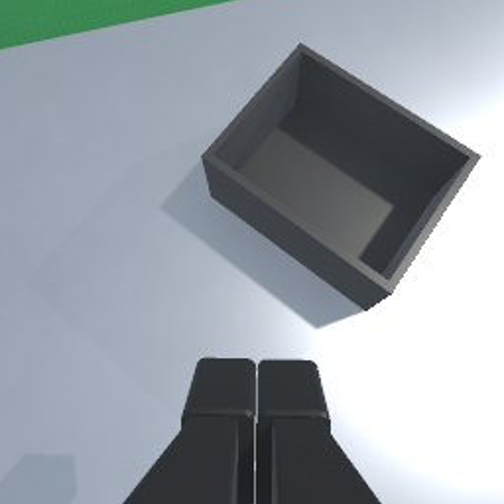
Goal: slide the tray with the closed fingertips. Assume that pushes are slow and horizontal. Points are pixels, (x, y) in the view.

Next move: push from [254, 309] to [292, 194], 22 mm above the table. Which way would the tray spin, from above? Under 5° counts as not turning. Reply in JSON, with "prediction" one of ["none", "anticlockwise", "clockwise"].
{"prediction": "clockwise"}
